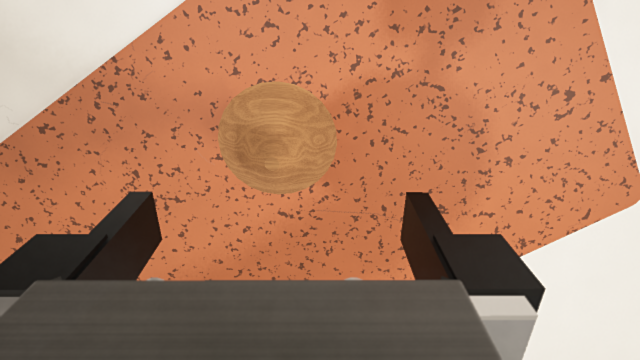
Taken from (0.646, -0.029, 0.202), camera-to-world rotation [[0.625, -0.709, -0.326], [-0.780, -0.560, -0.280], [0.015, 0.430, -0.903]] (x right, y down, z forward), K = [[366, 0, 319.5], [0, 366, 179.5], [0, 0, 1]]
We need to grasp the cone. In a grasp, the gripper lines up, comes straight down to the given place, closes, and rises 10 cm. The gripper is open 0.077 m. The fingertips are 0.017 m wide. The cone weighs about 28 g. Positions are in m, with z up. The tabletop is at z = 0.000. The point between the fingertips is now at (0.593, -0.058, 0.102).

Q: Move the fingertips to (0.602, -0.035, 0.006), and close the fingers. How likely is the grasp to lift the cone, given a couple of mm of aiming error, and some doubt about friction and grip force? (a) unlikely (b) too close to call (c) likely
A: a
